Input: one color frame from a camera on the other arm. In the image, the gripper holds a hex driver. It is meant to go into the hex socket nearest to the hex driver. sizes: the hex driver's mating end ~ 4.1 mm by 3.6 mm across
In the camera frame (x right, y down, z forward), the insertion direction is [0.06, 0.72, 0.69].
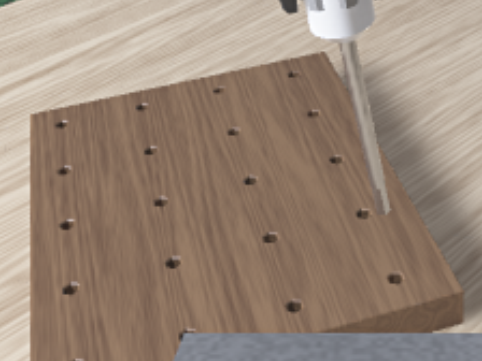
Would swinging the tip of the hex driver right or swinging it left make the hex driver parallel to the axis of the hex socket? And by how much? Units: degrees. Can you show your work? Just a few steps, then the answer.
Tip at (383, 210)
50 mm back along its center line: (351, 59)
If it were straight, that would be at (373, 54)
The difference has a component of 22.4 px left
At about 4.13 px/mm, that's 22.4 / 4.13 = 5.4 mm
Its rear end leans asin(5.4 / 50) = 6° that way, so its tip points right
Answer: left, 6°

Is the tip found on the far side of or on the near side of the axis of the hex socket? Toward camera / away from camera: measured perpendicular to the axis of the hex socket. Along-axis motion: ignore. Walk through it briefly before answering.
Tip at (383, 210), hex socket at (395, 277)
Gap along the axis ≈ 17.8 mm
Pushed straight in, it lands at (386, 255)
Its miss has a component of 23.1 px to the far side
Scale that way ≈ 2.34 px/mm
Offset = 23.1 / 2.34 = 9.9 mm
Answer: far side

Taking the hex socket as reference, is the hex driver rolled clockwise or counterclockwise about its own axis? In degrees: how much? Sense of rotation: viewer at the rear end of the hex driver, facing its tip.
Can't tell exactly from this view: somewhere between 41° clockwise and 9° counterclockwise. A closer look or another angle would help.

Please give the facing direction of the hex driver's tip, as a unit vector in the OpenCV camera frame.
[0.16, 0.69, 0.70]
